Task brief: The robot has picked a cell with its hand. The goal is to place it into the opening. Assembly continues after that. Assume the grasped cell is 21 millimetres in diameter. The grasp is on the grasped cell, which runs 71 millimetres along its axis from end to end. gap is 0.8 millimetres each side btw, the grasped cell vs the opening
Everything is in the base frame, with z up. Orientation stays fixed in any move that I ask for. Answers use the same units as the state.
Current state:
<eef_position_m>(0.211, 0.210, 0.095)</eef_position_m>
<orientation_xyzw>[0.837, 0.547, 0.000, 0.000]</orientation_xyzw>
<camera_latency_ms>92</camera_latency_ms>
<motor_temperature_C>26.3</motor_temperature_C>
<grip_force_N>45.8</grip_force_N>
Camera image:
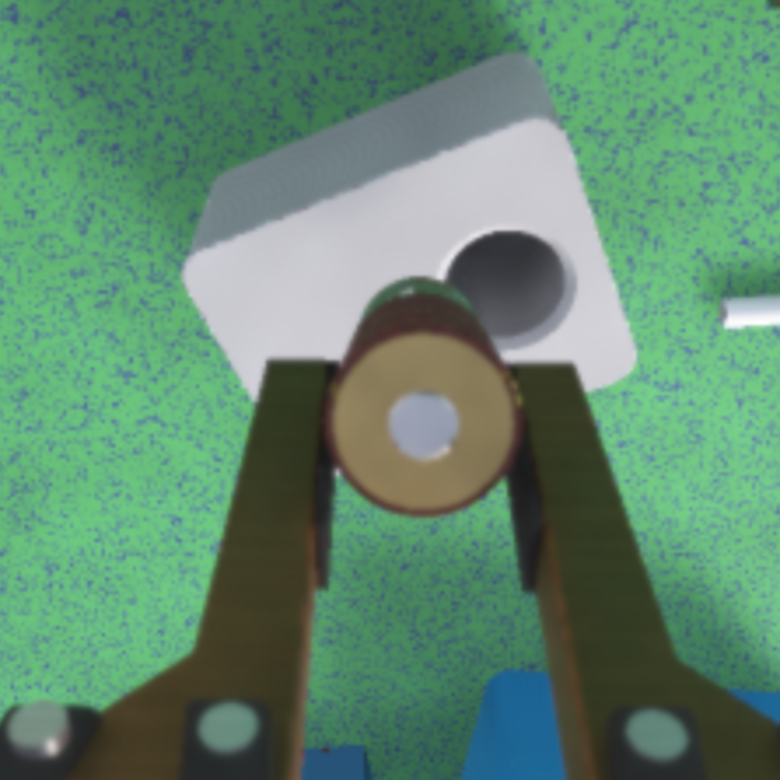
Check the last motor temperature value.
26.3 C
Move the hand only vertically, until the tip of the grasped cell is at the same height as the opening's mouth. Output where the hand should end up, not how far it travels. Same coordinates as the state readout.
(0.211, 0.210, 0.078)
